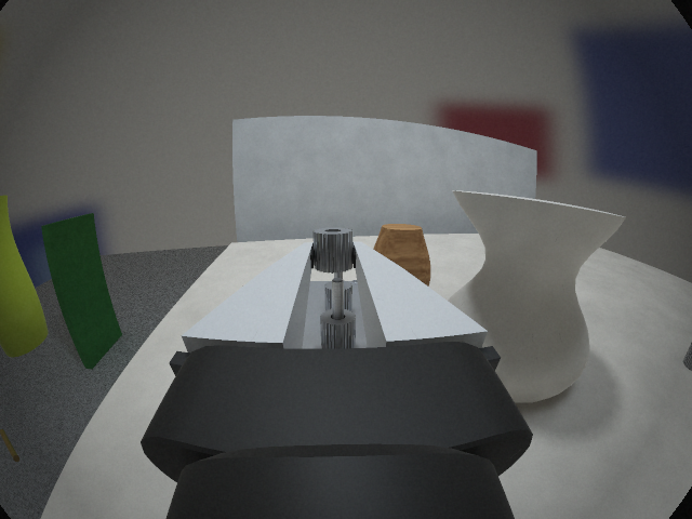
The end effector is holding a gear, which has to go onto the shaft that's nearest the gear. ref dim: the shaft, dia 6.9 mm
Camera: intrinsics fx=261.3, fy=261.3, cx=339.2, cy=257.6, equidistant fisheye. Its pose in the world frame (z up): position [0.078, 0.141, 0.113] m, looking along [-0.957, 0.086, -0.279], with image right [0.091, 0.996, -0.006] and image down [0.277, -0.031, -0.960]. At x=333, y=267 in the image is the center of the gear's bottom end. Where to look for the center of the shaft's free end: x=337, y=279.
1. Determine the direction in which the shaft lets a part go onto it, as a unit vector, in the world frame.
[0.00, 0.00, -1.00]
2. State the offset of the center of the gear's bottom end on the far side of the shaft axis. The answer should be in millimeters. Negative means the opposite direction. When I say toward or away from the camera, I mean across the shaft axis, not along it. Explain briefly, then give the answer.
Leading end at x=333, y=267, shaft at x=337, y=279
Gap along the axis ≈ 7.1 mm
Pushed straight on, it lands at x=333, y=278
Its miss has a component of 0.7 px farther from the camera
Scale that way ≈ 0.61 px/mm
Offset = 0.7 / 0.61 = 1.1 mm
So: 1.1
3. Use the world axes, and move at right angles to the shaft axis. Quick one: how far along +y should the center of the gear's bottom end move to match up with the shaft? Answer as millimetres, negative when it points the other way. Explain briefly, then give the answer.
Move right ≈ 2.3 mm, along [0.07, 1.00, 0.00]
Move farther from the camera ≈ -1.1 mm, along [-1.00, 0.07, 0.00]
y: 2.3 × 1.0 + -1.1 × 0.07 = 2.2 mm
So: 2.2
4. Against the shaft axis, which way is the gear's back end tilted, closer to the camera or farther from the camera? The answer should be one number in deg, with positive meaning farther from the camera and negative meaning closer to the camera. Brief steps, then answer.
If it were straight, the gear would be seen about 72° from end-on
It's seen about 72° from end-on
Its back end leans 72 - 72 = 0°
So: 0
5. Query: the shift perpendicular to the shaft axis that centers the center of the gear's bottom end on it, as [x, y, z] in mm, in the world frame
[1.3, 2.2, 0.0]
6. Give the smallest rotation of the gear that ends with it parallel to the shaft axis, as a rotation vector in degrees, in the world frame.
[0, 0, 0]
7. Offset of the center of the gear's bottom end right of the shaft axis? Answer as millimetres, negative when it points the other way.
-2.3
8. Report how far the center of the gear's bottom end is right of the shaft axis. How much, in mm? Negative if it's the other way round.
-2.3
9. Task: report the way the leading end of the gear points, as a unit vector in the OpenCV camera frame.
[0.01, 0.96, 0.27]
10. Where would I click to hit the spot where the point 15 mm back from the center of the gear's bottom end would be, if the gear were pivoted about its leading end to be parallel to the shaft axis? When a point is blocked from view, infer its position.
x=333, y=241
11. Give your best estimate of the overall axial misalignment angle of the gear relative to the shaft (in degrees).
0
